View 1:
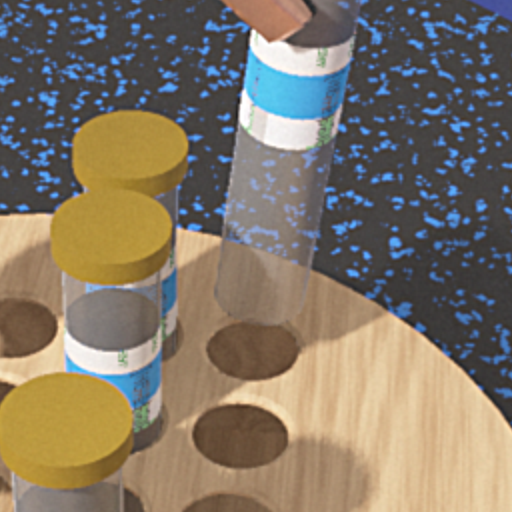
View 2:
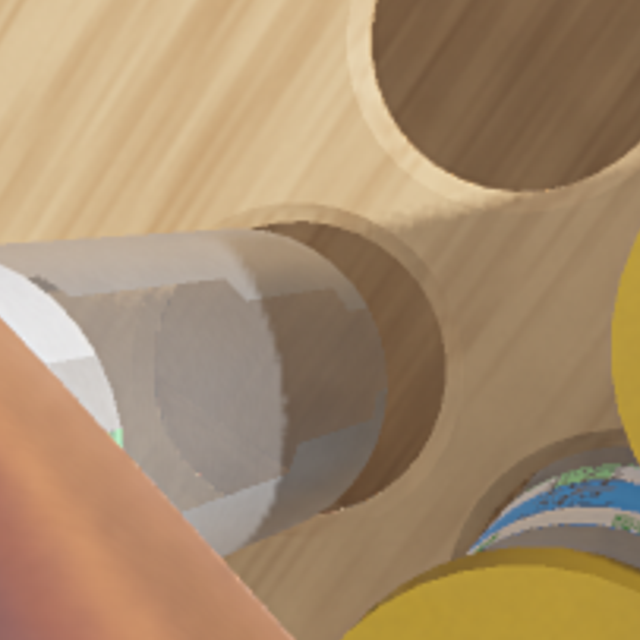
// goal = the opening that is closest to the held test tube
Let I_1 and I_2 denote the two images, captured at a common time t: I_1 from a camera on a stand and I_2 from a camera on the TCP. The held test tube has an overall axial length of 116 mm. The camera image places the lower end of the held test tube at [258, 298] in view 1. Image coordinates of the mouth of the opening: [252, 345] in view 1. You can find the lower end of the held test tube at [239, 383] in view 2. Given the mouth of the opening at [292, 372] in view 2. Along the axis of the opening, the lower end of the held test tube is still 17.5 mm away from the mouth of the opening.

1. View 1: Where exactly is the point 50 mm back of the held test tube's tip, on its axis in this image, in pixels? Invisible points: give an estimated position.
[284, 145]
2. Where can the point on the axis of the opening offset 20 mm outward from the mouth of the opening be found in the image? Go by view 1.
[255, 289]
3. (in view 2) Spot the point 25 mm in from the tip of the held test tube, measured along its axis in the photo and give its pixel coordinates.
[126, 410]
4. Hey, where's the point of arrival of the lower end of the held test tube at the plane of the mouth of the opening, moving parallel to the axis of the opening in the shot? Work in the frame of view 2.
[286, 360]
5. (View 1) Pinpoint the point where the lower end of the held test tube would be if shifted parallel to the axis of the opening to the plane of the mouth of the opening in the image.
[256, 347]
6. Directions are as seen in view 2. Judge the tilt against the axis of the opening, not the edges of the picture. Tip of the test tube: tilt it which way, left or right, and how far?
5° to the left
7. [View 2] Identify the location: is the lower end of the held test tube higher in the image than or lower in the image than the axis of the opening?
higher
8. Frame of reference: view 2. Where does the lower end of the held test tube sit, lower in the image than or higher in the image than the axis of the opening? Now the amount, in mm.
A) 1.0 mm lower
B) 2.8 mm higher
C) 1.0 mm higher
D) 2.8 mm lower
C
